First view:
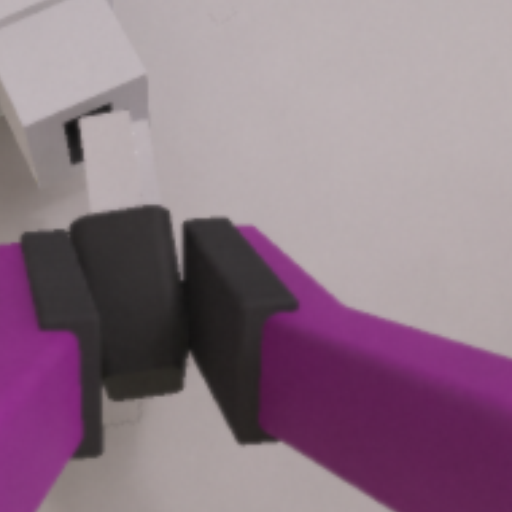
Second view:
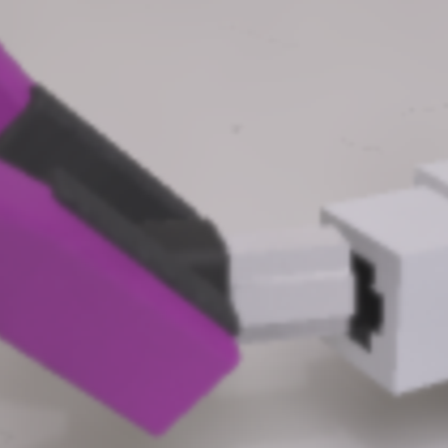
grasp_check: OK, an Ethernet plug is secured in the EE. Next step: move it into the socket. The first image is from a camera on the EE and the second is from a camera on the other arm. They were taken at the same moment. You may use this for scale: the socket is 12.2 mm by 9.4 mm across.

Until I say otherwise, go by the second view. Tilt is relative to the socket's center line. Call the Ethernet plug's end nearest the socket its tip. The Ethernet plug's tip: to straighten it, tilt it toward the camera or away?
Away, by 15°.
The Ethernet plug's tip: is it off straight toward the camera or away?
Toward, by 15°.
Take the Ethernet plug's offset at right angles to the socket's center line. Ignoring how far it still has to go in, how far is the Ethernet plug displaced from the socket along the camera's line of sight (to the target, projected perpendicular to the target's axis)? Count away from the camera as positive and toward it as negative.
-3 mm
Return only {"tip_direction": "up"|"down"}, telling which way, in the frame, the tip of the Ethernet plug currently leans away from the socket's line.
{"tip_direction": "down"}
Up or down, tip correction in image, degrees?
Up 8°
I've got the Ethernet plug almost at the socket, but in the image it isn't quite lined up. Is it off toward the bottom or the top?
top
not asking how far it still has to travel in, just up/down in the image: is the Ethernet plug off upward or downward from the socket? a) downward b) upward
b
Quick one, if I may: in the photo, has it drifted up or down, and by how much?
Up, 3 mm
